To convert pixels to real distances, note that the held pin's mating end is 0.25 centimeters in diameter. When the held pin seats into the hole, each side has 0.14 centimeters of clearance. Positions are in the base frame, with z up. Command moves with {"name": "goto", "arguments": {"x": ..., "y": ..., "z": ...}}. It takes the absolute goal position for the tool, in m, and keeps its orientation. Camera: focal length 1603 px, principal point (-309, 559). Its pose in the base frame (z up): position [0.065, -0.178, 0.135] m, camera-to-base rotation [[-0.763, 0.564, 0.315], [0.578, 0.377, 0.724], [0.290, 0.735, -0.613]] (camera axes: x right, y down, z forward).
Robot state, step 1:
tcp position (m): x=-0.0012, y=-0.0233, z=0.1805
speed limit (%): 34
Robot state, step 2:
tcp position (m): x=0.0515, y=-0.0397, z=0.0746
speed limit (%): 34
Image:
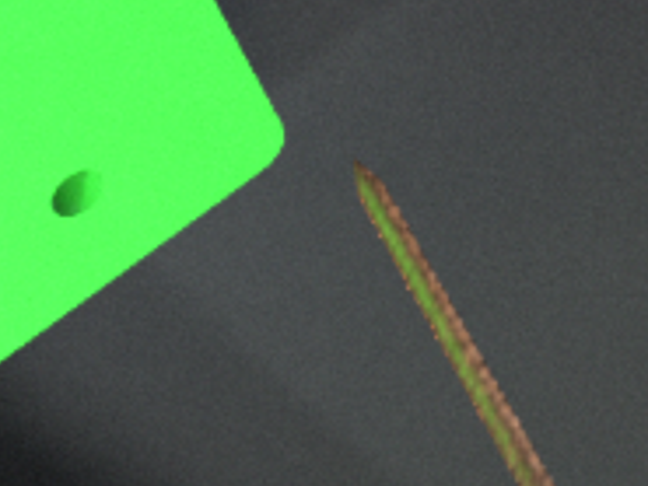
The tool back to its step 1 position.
{"name": "goto", "arguments": {"x": -0.0012, "y": -0.0233, "z": 0.1805}}
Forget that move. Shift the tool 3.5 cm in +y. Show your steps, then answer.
Now at x=0.0515, y=-0.0397, z=0.0746
Move by x=0.0000, y=0.0350, z=0.0000
x: 0.0515 + 0.0000 = 0.0515
y: -0.0397 + 0.0350 = -0.0047
z: 0.0746 + 0.0000 = 0.0746
So: {"name": "goto", "arguments": {"x": 0.0515, "y": -0.0047, "z": 0.0746}}
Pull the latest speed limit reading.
34%
